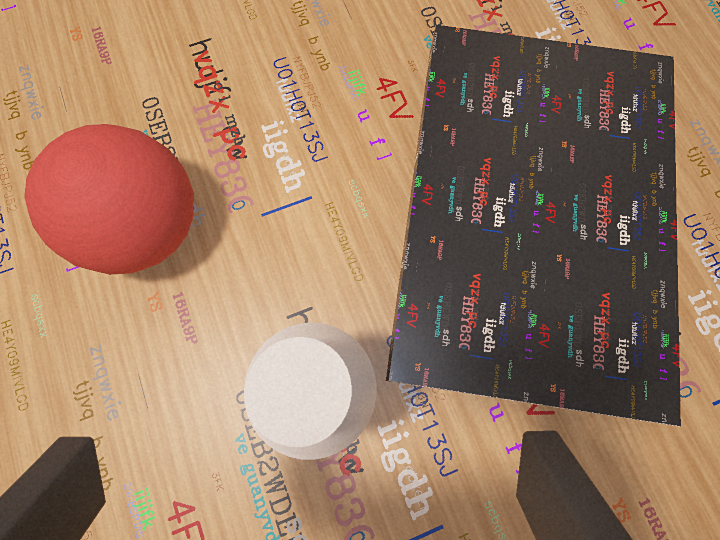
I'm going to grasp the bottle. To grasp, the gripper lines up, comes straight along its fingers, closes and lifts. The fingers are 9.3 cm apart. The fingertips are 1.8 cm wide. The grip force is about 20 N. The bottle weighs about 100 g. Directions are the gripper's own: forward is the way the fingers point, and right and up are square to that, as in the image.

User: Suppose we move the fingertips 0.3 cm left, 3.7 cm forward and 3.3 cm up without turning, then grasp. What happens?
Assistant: The fingers miss it, and close on air.

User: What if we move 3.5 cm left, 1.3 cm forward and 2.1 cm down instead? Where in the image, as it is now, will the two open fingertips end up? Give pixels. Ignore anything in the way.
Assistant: (9, 501) and (360, 496)

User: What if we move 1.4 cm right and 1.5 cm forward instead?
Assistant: (188, 424) and (548, 420)
